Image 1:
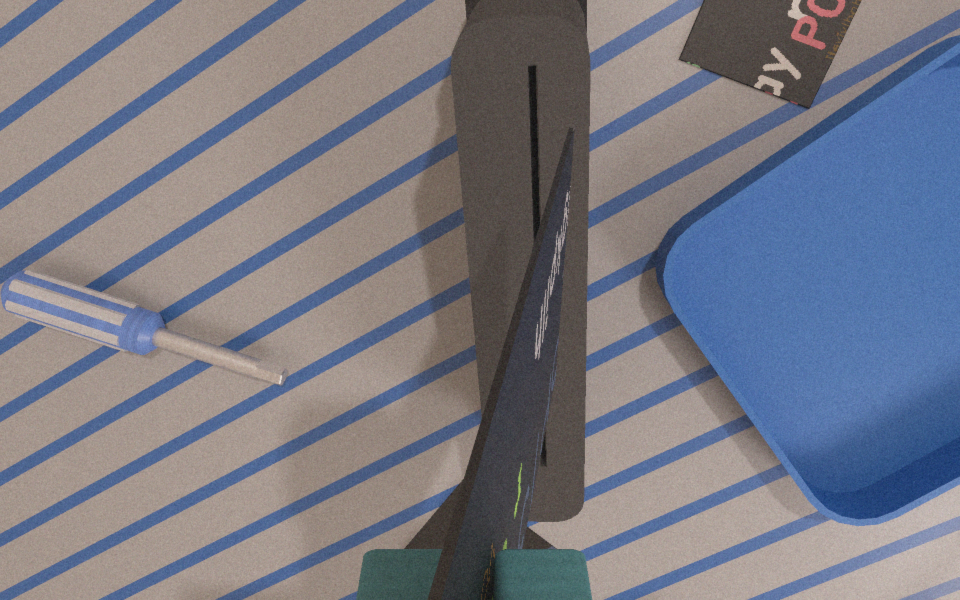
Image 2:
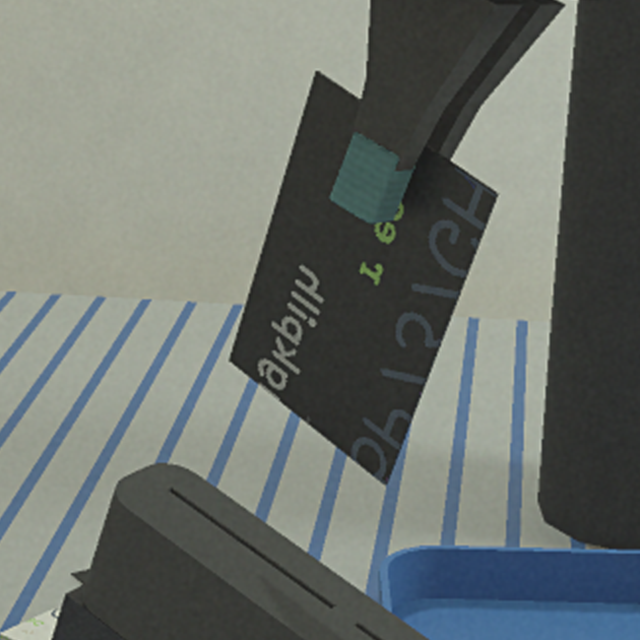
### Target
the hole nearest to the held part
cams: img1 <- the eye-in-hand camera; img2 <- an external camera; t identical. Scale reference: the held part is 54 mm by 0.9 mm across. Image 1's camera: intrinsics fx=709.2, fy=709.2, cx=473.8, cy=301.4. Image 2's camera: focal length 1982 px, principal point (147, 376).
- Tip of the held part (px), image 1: (561, 266)
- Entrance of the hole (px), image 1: (535, 187)
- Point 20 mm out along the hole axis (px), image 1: (532, 226)
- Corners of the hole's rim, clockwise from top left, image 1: (528, 69), (535, 69), (541, 286), (534, 286)
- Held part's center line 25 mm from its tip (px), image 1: (542, 350)
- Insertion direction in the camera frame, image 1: [0.10, -0.54, 0.84]
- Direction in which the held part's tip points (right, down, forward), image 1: [0.22, -0.56, 0.80]
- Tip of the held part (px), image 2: (305, 421)
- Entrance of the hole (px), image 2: (249, 546)
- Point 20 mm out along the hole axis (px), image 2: (272, 484)
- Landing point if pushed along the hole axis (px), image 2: (262, 538)
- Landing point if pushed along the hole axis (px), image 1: (561, 185)

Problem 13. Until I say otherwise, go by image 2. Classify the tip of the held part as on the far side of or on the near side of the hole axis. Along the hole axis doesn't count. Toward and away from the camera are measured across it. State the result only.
Far side

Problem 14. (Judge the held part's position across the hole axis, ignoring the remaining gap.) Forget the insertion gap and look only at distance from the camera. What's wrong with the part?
Too far from the camera.

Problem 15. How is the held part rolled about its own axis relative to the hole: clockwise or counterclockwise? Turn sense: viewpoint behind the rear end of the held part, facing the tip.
Clockwise

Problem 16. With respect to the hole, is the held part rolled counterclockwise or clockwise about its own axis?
Clockwise

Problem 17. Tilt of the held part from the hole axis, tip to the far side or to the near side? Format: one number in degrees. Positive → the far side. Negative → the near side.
7

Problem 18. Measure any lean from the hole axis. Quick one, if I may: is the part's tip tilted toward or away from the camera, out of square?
Away

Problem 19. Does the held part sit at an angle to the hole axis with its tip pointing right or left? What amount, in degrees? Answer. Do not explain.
1° right
